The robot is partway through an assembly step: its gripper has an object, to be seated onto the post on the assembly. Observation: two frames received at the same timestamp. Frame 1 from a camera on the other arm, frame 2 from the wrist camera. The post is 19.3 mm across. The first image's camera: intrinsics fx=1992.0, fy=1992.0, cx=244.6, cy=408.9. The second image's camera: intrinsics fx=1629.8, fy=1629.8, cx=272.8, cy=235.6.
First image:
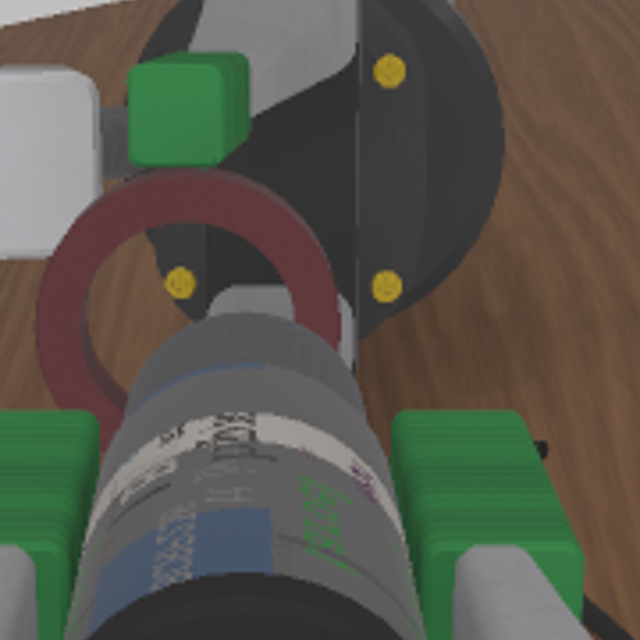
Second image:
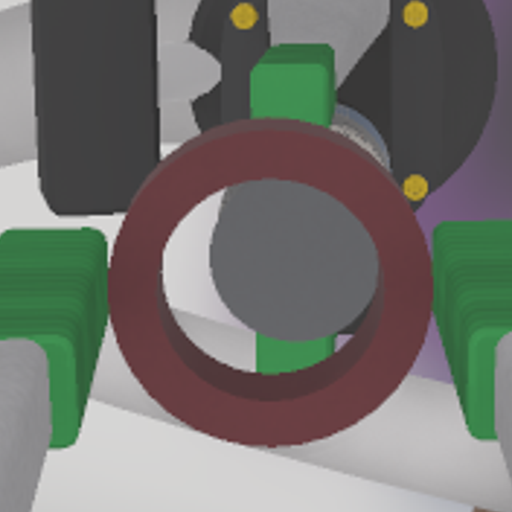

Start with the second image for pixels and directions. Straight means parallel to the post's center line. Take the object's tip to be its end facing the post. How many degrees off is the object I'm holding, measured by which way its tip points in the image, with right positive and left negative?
-4°
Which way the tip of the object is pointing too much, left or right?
It points too much to the left.
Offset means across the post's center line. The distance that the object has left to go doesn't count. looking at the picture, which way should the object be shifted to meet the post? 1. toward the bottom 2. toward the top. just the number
1
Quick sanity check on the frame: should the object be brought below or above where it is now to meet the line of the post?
Below
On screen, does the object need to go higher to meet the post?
No
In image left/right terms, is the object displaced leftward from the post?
Yes
